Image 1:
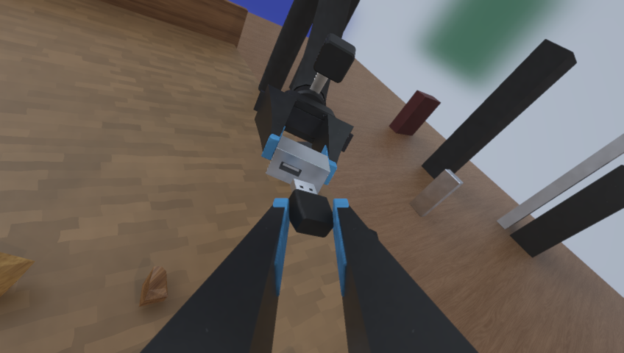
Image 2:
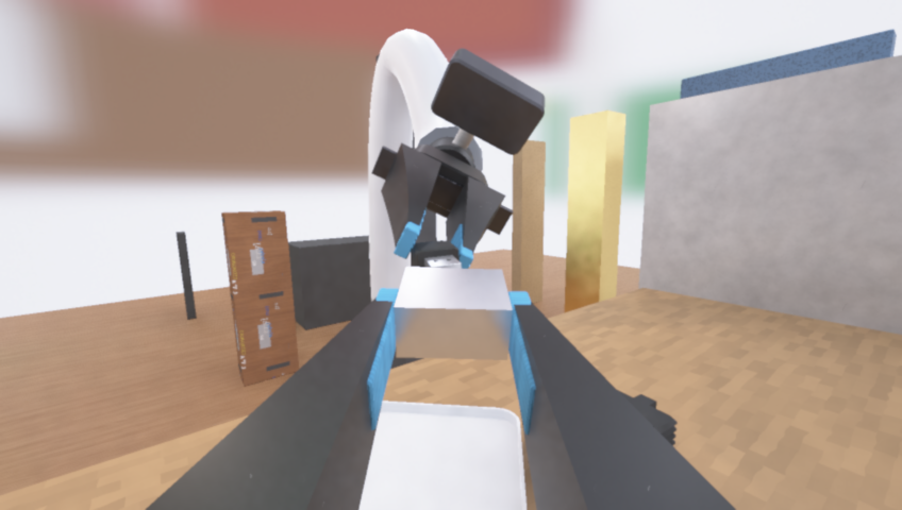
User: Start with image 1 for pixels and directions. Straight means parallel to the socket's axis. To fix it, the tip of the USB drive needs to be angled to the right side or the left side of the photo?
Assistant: It needs to be angled to the right side.
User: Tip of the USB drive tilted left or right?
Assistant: Left
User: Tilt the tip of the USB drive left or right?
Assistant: Right
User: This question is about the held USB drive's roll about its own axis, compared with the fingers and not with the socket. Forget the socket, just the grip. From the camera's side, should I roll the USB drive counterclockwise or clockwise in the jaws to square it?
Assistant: counterclockwise
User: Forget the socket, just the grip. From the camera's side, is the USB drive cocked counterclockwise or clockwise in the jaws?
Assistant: clockwise
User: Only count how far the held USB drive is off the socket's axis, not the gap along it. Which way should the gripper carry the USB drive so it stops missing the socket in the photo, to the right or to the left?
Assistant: It should carry it to the left.
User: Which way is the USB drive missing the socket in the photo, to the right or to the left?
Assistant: It's missing it to the right.
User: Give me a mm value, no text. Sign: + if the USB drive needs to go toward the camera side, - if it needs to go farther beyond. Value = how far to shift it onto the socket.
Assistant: 2
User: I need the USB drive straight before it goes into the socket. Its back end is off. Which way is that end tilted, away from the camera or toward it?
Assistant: Away from the camera.
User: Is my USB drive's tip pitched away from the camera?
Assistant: No.
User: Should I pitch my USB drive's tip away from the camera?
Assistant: Yes.
